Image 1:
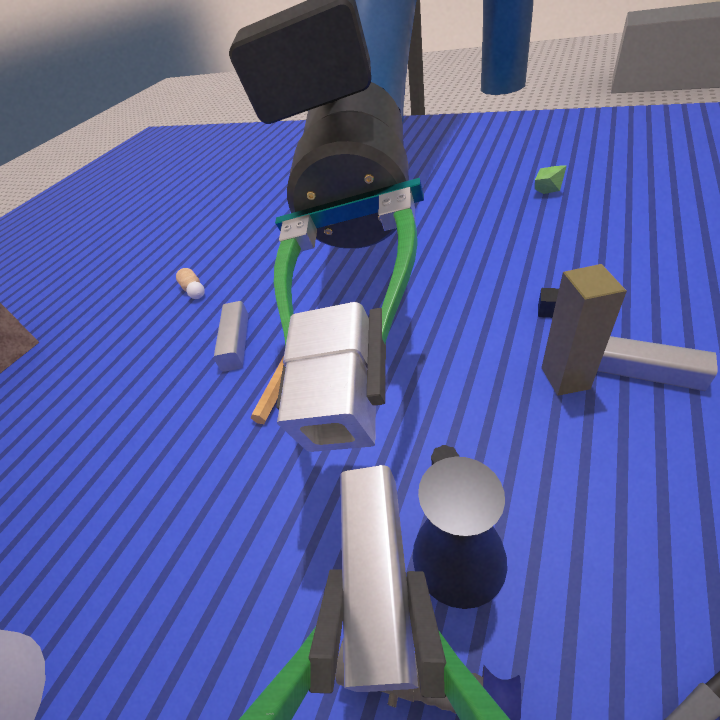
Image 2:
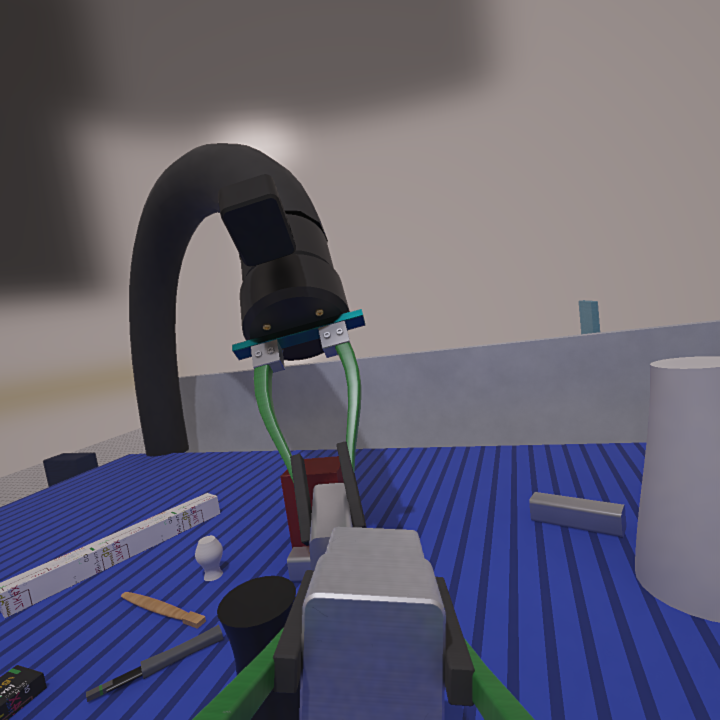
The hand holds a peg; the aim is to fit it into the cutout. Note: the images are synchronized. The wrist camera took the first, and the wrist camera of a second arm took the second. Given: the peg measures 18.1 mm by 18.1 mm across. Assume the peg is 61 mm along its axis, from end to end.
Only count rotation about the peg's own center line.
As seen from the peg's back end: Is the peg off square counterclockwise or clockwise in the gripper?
Counterclockwise
